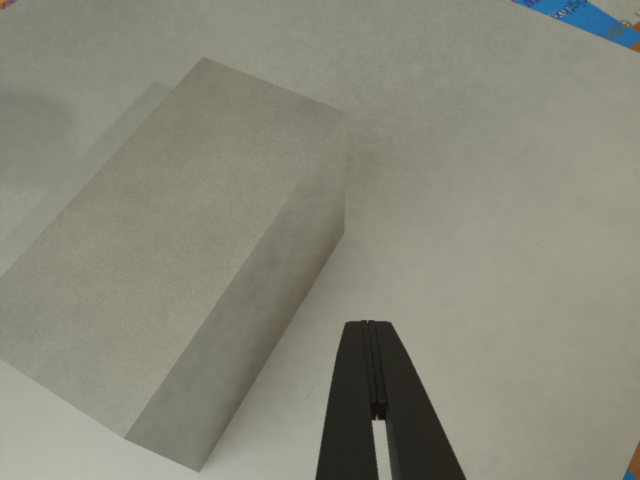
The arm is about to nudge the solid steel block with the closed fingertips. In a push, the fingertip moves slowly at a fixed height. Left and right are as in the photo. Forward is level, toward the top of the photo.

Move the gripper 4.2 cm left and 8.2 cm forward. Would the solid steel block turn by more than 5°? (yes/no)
yes

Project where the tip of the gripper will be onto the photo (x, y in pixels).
(248, 124)

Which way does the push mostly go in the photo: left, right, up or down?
up

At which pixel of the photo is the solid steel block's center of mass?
(201, 268)
